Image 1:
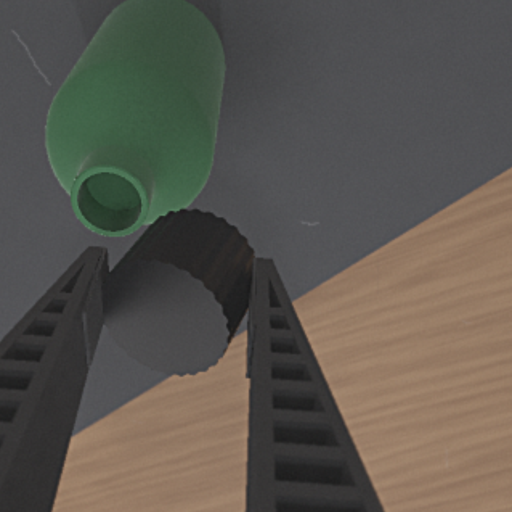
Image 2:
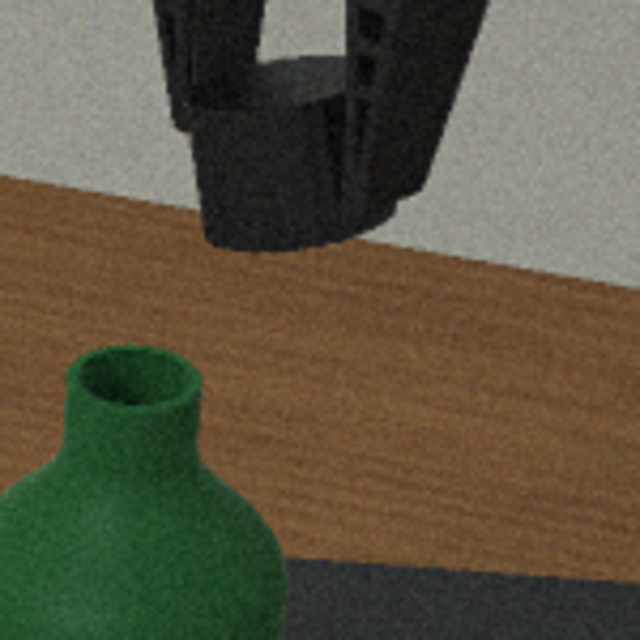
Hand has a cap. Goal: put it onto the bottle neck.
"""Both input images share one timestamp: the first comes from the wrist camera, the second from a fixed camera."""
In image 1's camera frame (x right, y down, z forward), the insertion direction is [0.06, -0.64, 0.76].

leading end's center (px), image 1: x=199, y=266
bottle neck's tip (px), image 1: x=109, y=202
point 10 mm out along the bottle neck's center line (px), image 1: x=103, y=220
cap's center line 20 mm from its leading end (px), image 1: x=166, y=314
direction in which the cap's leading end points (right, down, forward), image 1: [0.33, -0.60, 0.73]
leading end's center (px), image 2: x=300, y=222
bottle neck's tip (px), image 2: x=134, y=376
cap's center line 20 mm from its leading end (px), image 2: x=282, y=98
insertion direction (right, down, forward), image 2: [0.04, 0.85, 0.53]
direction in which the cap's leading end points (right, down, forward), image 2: [0.20, 0.93, 0.31]
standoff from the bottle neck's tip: 38.4 mm
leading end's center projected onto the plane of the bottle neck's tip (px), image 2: x=283, y=433
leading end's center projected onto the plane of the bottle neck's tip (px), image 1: x=209, y=190
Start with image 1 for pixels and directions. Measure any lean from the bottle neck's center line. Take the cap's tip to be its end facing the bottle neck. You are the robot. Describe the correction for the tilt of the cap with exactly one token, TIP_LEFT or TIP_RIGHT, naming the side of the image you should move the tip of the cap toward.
TIP_LEFT
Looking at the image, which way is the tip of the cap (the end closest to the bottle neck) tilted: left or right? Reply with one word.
right
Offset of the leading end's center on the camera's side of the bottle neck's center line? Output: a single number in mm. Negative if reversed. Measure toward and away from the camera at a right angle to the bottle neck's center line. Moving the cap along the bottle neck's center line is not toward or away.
+12.1
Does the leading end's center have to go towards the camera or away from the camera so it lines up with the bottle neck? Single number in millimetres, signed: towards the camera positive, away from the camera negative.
-12.1
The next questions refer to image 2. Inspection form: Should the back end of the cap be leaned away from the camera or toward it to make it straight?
The back end should be leaned 11° toward the camera.
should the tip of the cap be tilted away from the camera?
yes
